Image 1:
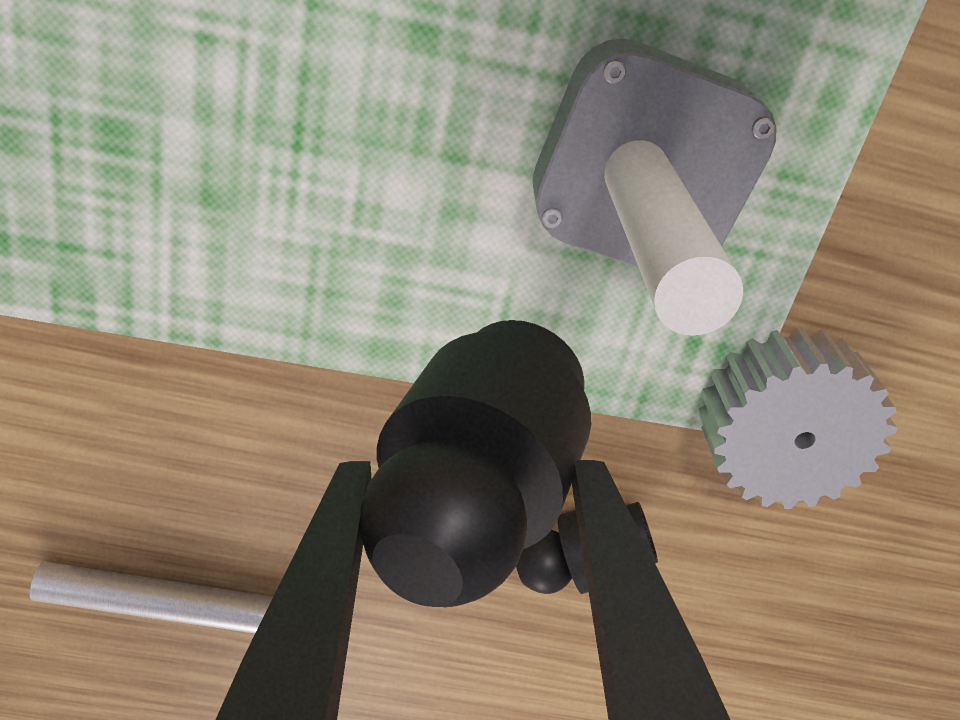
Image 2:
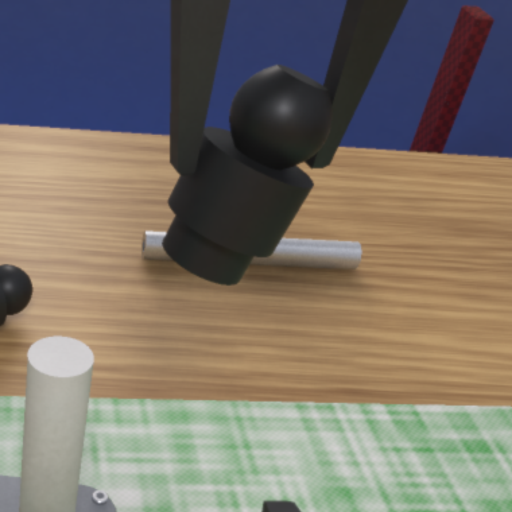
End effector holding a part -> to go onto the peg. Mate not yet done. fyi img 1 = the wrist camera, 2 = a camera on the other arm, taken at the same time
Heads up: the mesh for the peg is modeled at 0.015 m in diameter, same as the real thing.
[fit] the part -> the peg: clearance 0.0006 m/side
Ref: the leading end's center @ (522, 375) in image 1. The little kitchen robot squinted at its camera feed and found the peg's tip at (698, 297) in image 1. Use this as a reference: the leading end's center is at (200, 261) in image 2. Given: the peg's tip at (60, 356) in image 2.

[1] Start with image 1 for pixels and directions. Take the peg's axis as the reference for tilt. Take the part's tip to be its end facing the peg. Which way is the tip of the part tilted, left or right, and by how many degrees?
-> Right, 19 degrees
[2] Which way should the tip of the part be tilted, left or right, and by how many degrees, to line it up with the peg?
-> Left, 19 degrees
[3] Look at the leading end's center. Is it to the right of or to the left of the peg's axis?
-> Left
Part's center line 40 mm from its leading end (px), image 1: (422, 560)
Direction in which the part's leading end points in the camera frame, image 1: [0.32, -0.51, 0.80]
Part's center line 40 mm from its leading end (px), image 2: (297, 86)
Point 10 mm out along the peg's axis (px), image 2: (64, 319)
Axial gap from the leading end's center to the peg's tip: 21 mm
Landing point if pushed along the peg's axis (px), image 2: (184, 336)
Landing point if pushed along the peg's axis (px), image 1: (516, 310)
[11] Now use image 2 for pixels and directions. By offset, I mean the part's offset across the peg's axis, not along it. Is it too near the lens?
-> No
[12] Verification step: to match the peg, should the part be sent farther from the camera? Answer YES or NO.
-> NO
